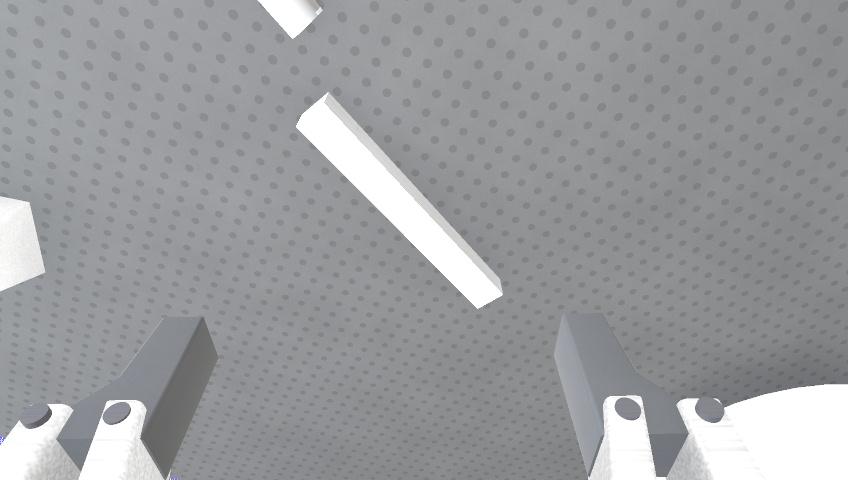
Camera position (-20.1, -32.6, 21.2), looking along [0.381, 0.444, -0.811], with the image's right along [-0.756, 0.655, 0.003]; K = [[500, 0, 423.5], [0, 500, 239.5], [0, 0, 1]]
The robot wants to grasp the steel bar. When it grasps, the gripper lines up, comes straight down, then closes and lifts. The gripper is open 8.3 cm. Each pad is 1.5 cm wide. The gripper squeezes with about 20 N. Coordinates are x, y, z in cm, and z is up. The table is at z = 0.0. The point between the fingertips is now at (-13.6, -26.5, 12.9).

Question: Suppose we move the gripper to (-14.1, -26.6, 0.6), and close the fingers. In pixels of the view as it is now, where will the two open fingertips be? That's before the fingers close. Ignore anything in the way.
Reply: (313, 121) and (504, 119)

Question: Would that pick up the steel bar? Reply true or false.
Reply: false
